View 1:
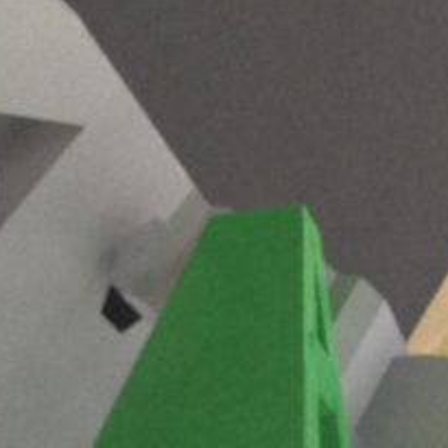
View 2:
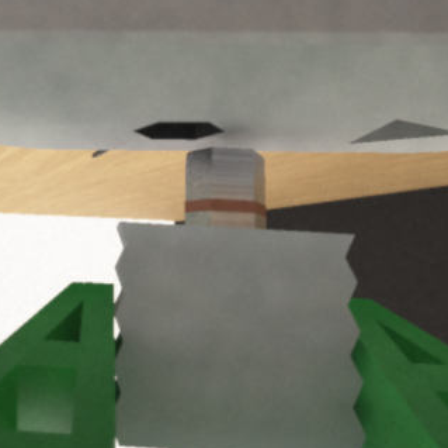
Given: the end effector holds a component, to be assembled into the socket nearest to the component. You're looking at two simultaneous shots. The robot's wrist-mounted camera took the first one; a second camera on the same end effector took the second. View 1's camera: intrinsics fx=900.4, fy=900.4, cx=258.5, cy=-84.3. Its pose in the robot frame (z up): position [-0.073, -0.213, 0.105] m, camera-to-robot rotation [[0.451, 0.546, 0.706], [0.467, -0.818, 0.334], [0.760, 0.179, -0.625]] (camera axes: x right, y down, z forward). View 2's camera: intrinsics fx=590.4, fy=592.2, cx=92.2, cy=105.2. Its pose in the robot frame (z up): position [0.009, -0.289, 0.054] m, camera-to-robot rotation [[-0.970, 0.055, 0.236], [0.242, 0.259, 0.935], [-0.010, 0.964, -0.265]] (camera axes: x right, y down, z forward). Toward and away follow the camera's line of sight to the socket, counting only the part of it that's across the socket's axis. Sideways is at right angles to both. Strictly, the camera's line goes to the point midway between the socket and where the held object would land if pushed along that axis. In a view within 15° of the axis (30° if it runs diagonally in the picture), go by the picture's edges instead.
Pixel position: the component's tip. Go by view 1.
[140, 257]

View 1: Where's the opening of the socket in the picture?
[137, 286]

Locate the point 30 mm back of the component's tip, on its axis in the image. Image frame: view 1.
[374, 404]

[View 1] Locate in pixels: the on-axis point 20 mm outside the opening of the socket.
[272, 374]

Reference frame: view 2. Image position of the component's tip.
[225, 154]

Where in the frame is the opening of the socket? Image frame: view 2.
[178, 131]

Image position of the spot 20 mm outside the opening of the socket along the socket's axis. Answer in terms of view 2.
[184, 309]

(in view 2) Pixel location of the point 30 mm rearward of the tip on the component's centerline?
[225, 430]

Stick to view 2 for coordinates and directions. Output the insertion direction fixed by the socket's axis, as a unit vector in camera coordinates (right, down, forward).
[0.01, -0.96, 0.27]

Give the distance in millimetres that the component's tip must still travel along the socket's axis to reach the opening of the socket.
2.4 mm

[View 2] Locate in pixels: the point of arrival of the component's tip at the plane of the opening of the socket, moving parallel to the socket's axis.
[224, 134]

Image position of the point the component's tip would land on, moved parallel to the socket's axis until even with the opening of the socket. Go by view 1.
[125, 248]

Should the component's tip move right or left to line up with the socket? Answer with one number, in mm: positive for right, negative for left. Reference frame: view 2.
-5.4

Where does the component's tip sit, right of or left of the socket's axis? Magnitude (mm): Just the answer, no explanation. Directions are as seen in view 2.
right, 5.4 mm

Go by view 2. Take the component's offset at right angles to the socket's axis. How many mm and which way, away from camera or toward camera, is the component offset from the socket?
2.7 mm away from the camera.

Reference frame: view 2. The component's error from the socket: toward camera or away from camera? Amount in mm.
Away from camera, 2.7 mm.

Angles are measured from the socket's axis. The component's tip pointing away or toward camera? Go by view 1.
toward

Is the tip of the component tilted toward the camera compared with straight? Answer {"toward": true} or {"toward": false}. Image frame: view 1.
{"toward": true}

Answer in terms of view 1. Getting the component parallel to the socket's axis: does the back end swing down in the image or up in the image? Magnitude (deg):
0 deg
